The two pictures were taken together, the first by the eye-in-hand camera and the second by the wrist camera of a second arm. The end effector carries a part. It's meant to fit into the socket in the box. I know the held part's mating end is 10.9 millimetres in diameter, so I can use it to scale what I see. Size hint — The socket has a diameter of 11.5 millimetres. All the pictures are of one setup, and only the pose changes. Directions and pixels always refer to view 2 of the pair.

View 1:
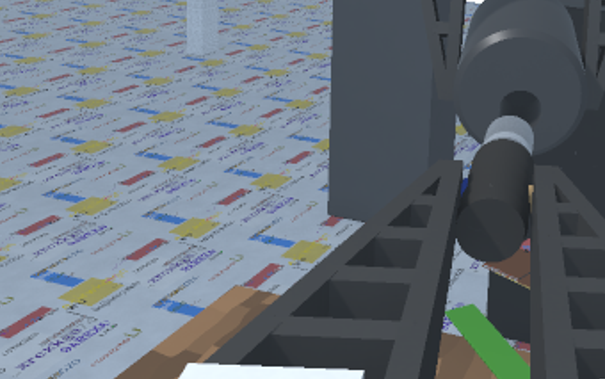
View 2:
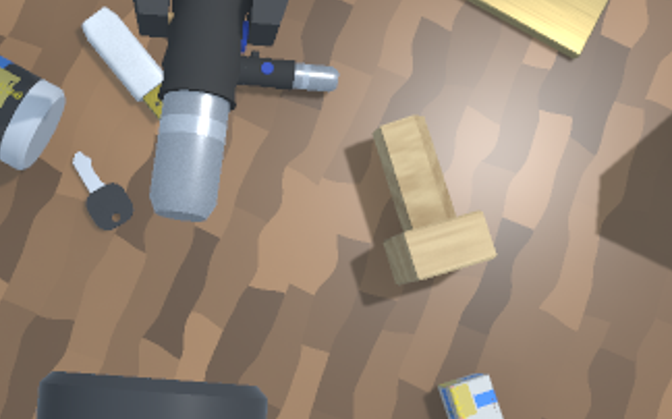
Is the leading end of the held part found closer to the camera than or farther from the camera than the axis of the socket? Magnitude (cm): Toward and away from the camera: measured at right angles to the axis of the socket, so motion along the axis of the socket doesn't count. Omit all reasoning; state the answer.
closer, 0.39 cm
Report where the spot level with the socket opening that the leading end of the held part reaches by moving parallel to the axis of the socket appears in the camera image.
(168, 379)

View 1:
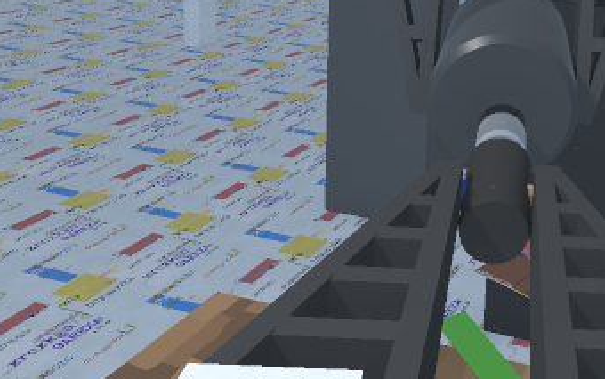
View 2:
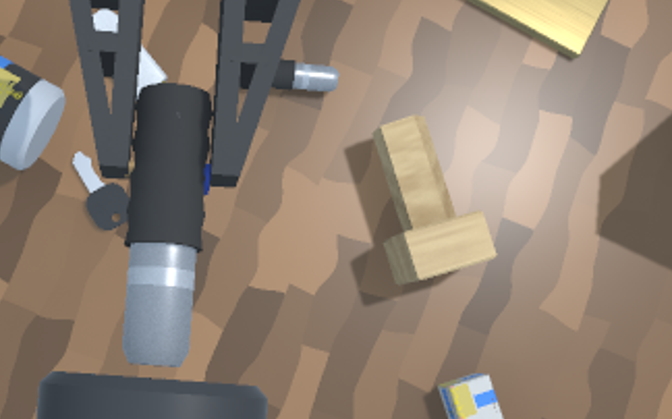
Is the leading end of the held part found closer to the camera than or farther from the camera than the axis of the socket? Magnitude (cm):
0.00 cm
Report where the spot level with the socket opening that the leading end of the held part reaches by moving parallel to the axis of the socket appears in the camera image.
(153, 378)

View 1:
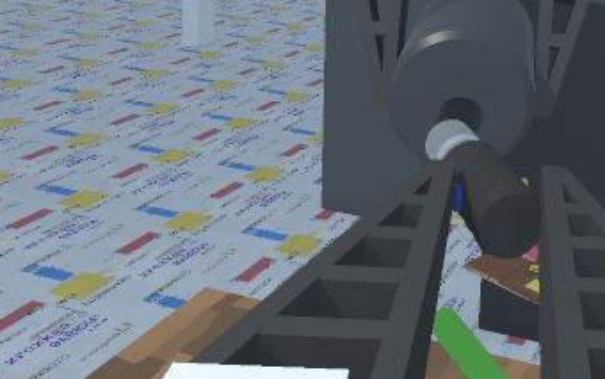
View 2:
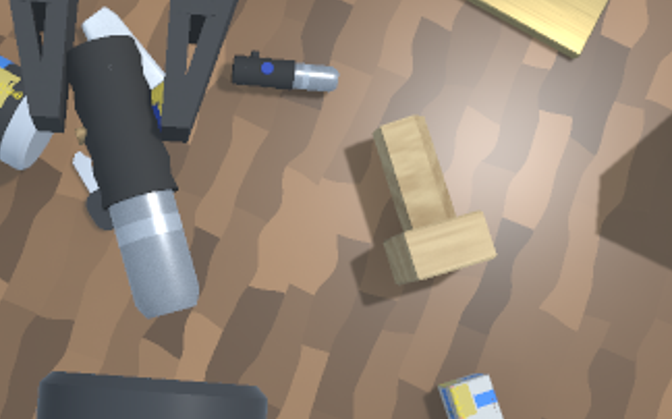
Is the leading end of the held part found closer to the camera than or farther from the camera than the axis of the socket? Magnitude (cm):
farther, 0.05 cm
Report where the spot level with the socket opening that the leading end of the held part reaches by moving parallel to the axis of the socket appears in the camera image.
(166, 379)

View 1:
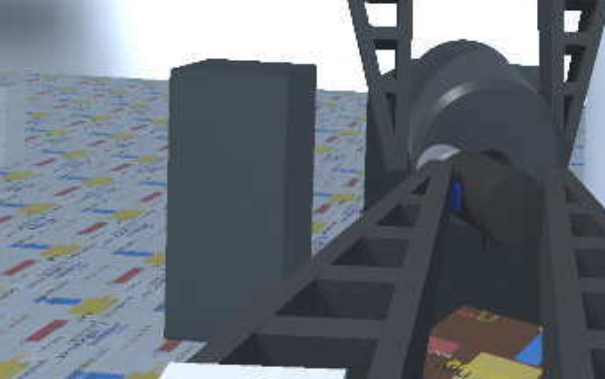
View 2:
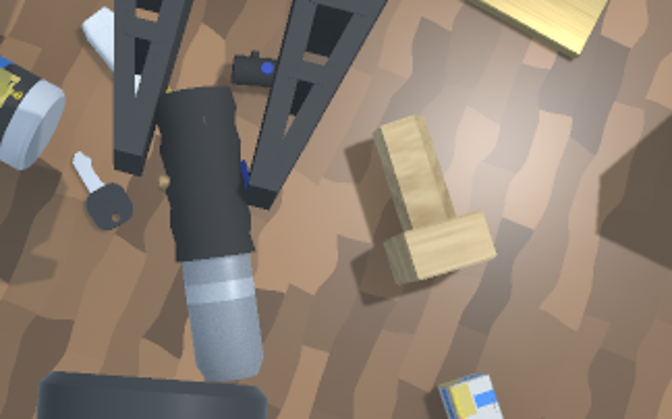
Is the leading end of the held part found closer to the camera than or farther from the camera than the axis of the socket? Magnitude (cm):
closer, 0.16 cm
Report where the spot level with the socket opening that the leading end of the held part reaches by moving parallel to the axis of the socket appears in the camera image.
(231, 384)

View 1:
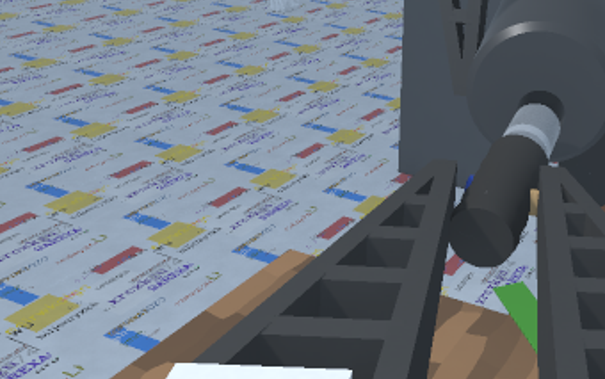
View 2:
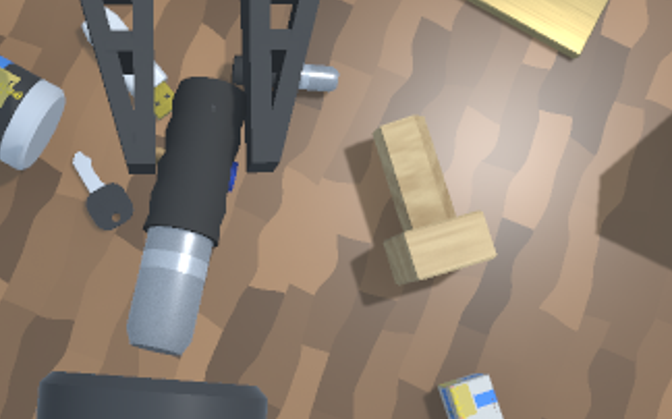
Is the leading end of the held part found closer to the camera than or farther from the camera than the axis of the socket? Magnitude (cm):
closer, 0.01 cm
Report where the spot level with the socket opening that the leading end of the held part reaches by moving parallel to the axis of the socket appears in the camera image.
(153, 378)
